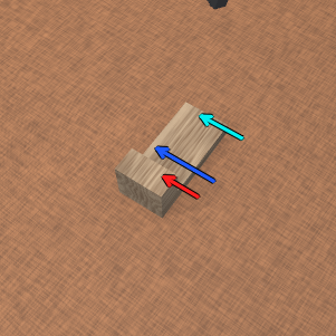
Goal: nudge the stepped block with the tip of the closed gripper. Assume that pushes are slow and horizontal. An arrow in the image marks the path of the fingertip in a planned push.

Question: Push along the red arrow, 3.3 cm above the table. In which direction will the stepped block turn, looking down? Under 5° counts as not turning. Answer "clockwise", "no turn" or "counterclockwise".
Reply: clockwise
